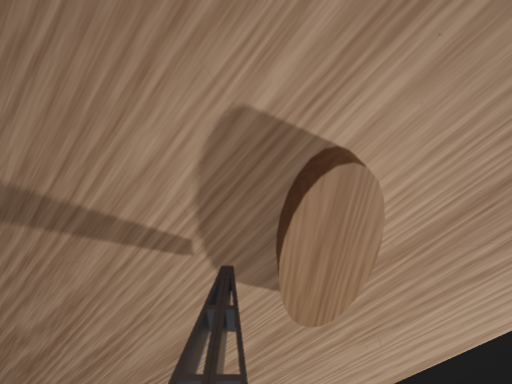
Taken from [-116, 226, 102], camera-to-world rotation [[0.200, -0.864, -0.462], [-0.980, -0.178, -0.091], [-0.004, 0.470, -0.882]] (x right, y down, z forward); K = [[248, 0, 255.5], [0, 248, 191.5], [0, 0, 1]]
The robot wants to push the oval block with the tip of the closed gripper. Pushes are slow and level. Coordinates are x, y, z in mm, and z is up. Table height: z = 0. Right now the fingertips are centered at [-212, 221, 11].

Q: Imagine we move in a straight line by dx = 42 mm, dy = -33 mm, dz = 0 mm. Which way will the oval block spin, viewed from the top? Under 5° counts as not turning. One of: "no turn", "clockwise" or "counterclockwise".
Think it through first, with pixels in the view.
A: The push goes from [228, 273] to [317, 216].
In the view, it goes mostly right.
The center of mass is at [322, 246].
The push's line passes above the center of mass.
Pushing right, above the center of mass, turns it clockwise.
Answer: clockwise
